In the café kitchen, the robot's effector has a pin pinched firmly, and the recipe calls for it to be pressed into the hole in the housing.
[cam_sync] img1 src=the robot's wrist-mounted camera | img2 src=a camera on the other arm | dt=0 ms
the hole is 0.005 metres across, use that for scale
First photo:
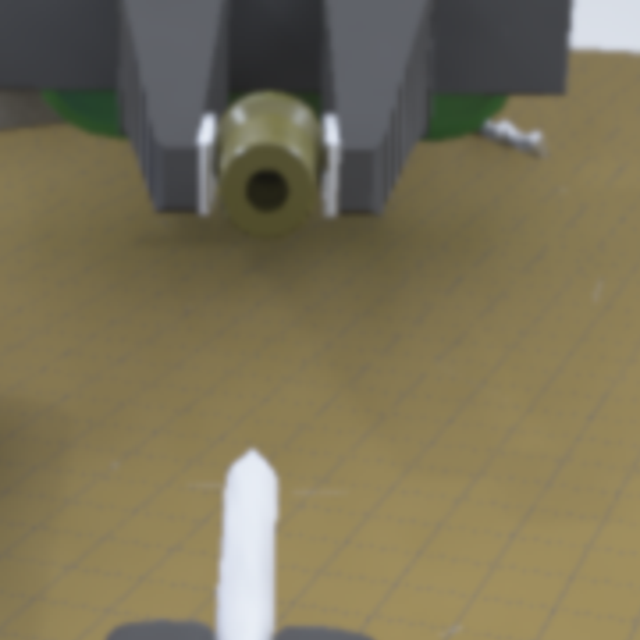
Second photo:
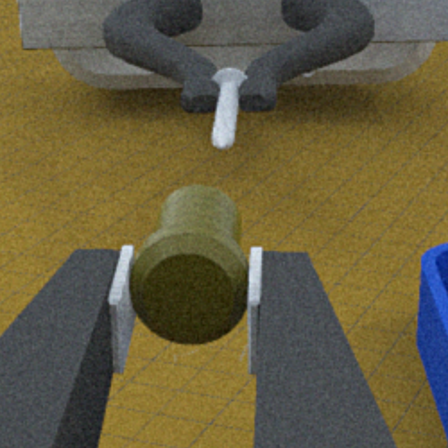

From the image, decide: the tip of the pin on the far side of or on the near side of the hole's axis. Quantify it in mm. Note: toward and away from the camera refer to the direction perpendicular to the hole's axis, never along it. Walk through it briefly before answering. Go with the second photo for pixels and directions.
The second photo: tip at (221, 147), hole at (199, 224)
The first photo: tip at (252, 453), hole at (266, 190)
Let g be the gap along the axis, d the offset away from the second photo's camera, and s the offset to the right in the second photo
s ≈ 1.7 mm
In the second photo it looks 13.6 mm out along the axis: 0.35 g - 0.94 d + 0.01 s = 13.6
In the first photo it looks 21.4 mm out along the axis: 0.21 g + 0.96 d + 0.19 s = 21.4
Solving: g = 61.6 mm, d = 8.5 mm
=> far side, 8.5 mm
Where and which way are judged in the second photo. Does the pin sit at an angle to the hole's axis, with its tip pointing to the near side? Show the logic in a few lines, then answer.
Tip at (221, 147)
30 mm back along its center line: (227, 107)
If it were straight, that would be at (227, 100)
The difference has a component of 6.8 px to the far side
At about 5.16 px/mm, that's 6.8 / 5.16 = 1.3 mm
Its rear end leans asin(1.3 / 30) = 2° that way, so its tip points to the near side
=> yes
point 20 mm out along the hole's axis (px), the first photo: (264, 232)
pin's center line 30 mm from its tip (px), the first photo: (245, 619)
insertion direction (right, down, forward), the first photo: [0.02, -0.43, 0.90]
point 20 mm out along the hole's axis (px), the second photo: (206, 176)
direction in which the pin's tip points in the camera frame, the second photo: [0.03, 0.42, -0.91]
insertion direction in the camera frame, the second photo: [0.02, 0.46, -0.89]
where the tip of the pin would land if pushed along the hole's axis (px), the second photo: (203, 286)
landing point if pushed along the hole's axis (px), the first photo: (262, 266)
